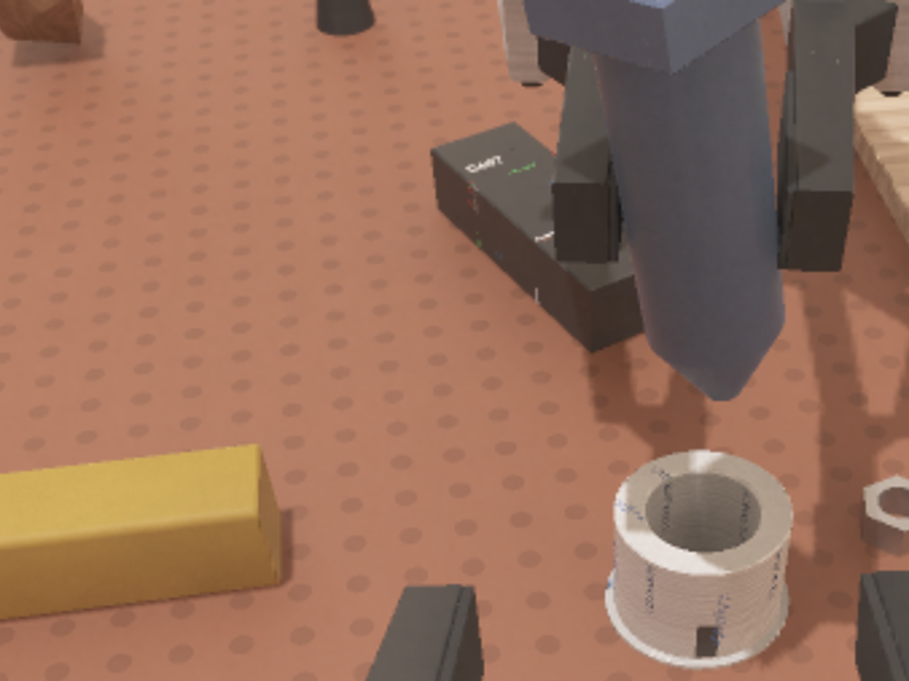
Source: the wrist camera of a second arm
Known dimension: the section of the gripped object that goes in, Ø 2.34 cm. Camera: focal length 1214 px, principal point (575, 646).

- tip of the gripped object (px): (724, 389)
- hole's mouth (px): (703, 508)
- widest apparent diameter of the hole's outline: 116 px
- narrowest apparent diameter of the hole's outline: 80 px
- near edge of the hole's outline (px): (699, 550)
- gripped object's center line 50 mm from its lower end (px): (686, 116)
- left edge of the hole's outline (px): (645, 505)
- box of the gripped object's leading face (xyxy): [706, 378, 742, 401]
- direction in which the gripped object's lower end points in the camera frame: [0.20, 0.63, 0.75]
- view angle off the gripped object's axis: 52°
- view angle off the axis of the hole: 46°
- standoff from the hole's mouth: 39.9 mm
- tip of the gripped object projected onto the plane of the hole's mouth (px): (710, 549)
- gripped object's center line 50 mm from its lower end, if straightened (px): (747, 110)

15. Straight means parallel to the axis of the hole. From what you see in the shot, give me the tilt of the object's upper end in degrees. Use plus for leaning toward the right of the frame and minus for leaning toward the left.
-10°

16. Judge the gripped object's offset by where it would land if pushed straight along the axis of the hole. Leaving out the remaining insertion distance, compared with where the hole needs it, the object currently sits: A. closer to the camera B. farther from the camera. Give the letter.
A
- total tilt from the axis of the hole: 10°
